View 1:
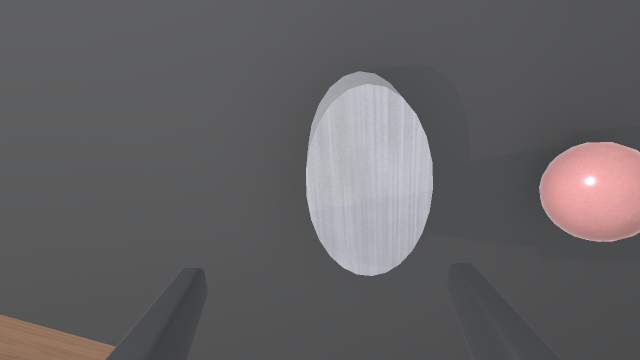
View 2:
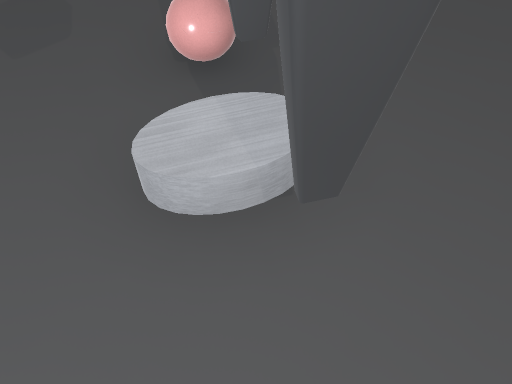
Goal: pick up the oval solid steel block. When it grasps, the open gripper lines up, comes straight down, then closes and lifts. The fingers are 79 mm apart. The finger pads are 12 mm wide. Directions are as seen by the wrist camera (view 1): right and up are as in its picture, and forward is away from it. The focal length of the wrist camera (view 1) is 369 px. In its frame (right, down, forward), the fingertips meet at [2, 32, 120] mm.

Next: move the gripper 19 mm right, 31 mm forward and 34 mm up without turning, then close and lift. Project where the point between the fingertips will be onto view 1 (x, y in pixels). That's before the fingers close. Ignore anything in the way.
[370, 175]

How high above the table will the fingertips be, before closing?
9 mm

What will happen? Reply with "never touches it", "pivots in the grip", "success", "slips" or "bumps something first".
success
